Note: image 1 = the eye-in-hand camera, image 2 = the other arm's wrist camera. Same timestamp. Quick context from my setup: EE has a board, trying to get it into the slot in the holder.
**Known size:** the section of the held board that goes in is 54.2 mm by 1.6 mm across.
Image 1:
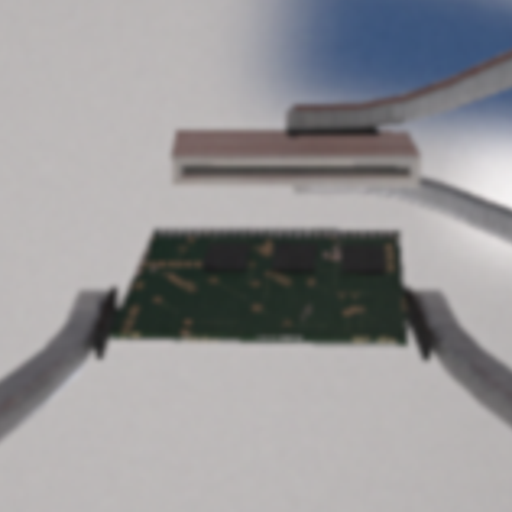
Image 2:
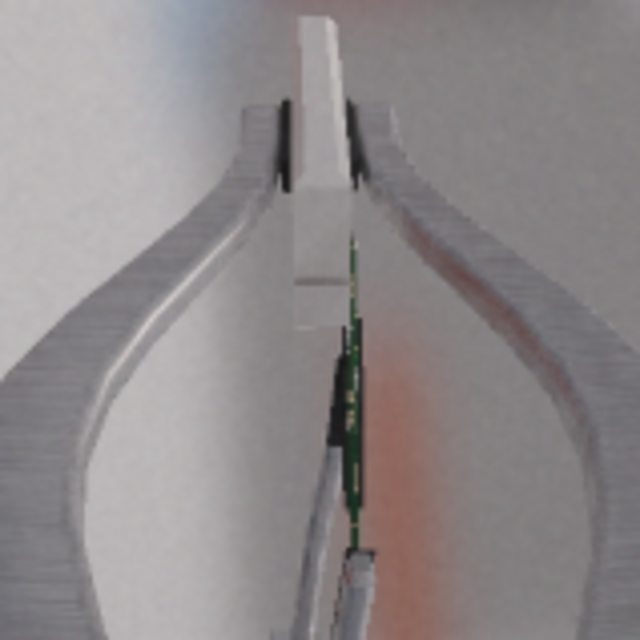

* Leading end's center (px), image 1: (276, 231)
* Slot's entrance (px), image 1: (296, 170)
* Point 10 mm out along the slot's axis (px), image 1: (299, 184)
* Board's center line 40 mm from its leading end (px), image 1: (259, 320)
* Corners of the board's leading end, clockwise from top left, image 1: (157, 227), (396, 229), (396, 236), (158, 234)
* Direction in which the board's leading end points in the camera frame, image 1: [0.19, -0.46, 0.87]
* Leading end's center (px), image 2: (351, 323)
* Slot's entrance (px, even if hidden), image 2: (317, 220)
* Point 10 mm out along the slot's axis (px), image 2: (317, 273)
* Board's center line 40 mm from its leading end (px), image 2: (355, 478)
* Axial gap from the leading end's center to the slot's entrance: 24 mm
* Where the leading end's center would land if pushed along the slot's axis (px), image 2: (354, 202)
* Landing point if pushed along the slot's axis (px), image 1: (272, 195)
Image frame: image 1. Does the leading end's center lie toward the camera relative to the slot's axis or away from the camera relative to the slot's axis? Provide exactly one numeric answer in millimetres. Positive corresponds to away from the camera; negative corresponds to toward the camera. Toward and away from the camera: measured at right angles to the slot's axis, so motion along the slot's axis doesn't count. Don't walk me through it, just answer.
+5
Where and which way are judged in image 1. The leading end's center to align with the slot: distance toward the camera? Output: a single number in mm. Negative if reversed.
+5
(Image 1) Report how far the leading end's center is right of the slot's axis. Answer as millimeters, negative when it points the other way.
-7
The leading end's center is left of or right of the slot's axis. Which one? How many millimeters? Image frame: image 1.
Left, 7 mm
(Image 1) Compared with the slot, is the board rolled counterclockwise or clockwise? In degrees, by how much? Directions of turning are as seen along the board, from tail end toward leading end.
Counterclockwise, 2 degrees
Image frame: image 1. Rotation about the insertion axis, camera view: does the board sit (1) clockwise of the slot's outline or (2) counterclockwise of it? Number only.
2
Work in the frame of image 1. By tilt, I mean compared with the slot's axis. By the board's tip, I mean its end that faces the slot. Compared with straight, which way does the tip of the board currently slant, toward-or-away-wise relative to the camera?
Toward the camera
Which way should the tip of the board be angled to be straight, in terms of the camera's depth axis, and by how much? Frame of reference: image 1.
Away from the camera, 2°
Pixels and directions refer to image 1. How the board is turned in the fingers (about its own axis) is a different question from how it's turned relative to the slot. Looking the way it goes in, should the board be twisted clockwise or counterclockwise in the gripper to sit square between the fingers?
It should be twisted clockwise in the gripper.
